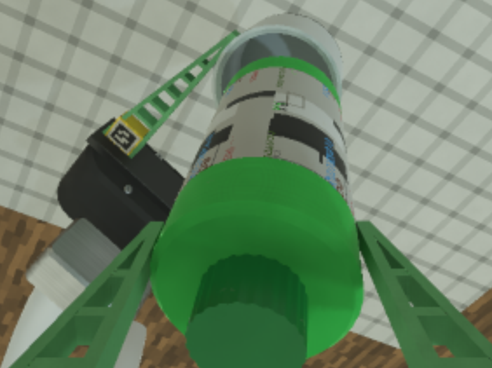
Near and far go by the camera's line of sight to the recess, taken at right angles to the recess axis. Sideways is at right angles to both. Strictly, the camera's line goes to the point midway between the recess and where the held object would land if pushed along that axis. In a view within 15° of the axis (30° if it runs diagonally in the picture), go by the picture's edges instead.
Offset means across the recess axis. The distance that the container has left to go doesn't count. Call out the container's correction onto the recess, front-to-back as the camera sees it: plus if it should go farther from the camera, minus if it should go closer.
-2.4 mm
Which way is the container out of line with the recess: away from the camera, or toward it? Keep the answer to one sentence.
It is out of line away from the camera.
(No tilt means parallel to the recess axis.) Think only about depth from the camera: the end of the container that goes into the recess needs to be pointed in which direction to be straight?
Away from the camera
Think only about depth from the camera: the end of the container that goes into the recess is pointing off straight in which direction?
Toward the camera
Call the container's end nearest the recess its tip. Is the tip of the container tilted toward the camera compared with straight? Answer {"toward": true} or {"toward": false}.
{"toward": true}
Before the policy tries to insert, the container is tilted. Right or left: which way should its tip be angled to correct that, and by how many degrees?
Right, 6.9 degrees
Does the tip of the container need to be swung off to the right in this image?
Yes.
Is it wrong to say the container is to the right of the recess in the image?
No
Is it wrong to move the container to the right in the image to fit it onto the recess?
Yes
